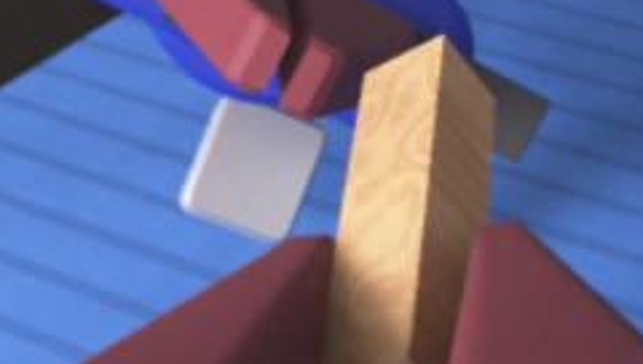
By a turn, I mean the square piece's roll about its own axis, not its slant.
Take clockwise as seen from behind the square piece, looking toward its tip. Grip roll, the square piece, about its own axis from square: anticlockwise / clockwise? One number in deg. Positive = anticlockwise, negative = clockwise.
27

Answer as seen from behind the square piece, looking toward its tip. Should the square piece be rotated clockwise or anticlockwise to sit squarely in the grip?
Clockwise

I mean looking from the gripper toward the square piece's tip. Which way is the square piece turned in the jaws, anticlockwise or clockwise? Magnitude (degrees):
Anticlockwise, 27 degrees

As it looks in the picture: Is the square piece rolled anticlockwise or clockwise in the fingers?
Anticlockwise
